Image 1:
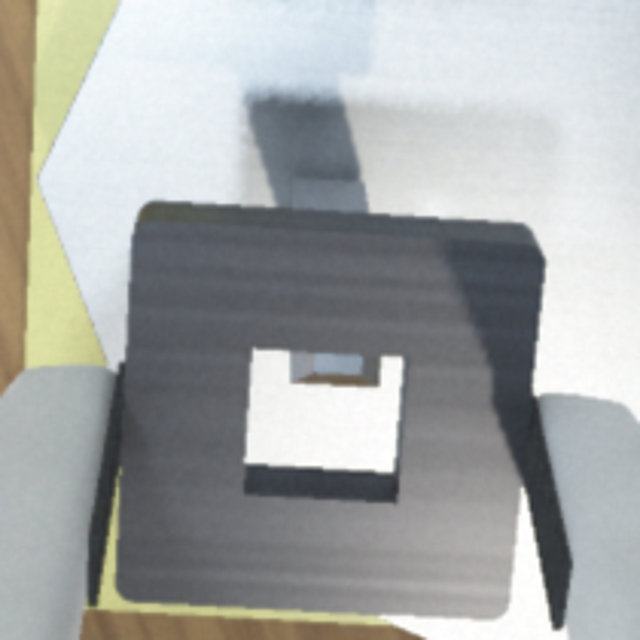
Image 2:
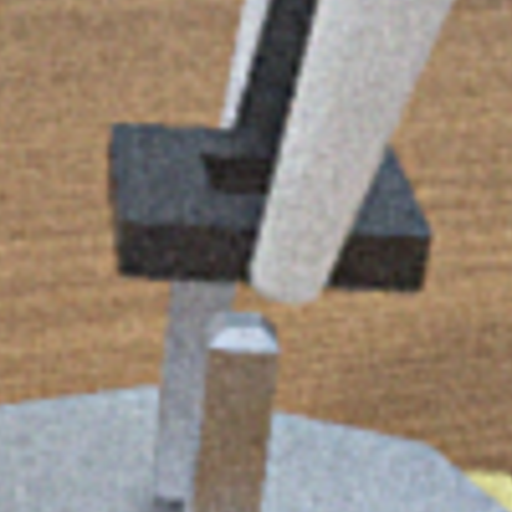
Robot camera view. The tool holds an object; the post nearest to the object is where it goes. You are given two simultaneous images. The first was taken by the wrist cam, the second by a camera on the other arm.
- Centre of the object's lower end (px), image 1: (324, 397)
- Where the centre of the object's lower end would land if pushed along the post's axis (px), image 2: (245, 325)
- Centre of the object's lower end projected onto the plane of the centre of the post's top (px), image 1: (320, 351)
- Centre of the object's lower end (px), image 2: (256, 231)
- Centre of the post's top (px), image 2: (243, 320)
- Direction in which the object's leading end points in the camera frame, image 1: [-0.02, -0.25, 0.97]
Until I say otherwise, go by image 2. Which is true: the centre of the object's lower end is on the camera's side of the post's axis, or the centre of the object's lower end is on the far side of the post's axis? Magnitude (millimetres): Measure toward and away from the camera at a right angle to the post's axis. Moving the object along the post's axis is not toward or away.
1.4 mm to the camera's side
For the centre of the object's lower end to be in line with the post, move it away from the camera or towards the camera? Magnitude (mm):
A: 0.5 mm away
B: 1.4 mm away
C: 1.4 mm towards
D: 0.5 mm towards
B
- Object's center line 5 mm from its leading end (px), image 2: (261, 183)
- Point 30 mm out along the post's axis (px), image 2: (275, 29)
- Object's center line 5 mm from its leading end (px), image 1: (325, 423)
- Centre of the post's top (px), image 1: (339, 351)
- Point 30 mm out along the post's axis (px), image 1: (354, 510)
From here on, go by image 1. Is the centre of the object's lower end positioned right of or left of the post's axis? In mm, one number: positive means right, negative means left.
-1.4
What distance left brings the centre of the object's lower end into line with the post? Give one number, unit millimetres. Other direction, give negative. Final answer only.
-1.4
